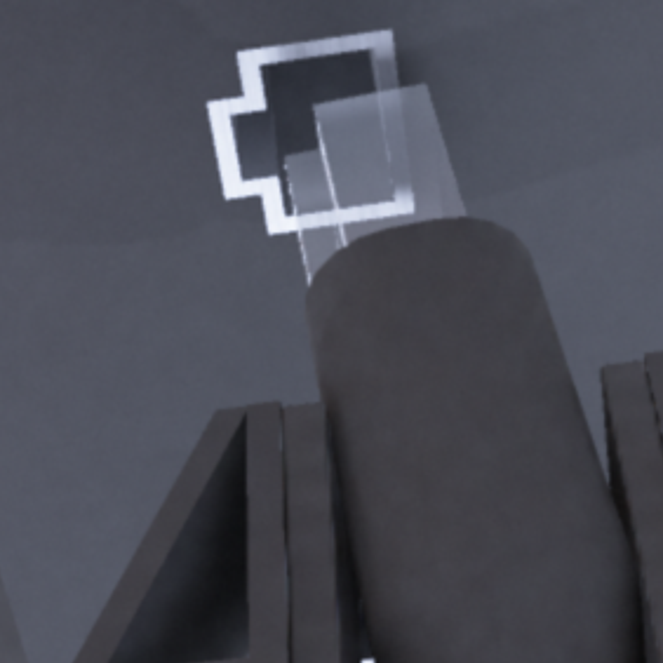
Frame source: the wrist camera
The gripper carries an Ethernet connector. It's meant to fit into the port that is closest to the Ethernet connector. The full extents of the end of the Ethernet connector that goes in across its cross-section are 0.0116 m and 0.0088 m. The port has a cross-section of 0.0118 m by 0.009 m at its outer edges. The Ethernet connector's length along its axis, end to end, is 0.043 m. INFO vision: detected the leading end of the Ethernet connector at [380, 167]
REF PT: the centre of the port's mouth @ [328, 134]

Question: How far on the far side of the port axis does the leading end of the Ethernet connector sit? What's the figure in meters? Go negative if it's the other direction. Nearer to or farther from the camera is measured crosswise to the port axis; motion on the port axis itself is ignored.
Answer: +0.002
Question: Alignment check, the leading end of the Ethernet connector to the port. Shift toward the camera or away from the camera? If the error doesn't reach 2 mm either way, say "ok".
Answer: ok
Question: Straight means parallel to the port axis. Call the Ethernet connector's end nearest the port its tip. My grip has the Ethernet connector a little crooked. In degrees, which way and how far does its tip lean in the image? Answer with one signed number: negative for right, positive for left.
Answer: 3°
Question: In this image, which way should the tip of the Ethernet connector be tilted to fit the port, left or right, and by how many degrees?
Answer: Right, 3 degrees
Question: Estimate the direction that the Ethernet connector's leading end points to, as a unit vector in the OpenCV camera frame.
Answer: [-0.17, -0.57, 0.81]
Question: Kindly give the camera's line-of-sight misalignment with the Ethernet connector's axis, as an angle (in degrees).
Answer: 40°
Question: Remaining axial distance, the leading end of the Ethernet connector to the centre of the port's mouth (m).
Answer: 0.002 m
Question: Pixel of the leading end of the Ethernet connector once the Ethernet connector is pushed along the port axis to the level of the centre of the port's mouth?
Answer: [377, 147]
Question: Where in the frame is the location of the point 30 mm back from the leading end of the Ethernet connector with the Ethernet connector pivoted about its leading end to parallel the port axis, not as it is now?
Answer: [446, 559]
